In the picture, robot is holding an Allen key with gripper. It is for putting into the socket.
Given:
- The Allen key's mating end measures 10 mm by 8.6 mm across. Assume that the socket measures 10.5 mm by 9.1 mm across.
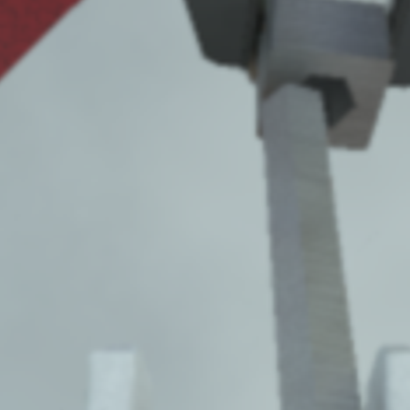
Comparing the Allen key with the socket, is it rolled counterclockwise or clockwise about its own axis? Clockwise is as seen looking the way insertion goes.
clockwise

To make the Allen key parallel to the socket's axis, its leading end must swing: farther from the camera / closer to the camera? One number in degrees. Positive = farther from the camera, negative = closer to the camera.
-3

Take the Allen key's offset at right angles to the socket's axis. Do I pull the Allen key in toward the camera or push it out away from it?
Push it out away from the camera, 1.2 mm.

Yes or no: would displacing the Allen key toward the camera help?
No

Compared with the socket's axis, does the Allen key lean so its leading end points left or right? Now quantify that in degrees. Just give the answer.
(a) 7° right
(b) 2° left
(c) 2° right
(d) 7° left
b

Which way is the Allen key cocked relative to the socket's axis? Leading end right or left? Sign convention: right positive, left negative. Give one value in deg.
-2
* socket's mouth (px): (322, 101)
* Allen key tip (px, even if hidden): (292, 110)
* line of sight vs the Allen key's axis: 36°
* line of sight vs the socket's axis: 38°
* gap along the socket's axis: 3.0 mm
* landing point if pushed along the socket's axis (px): (292, 97)
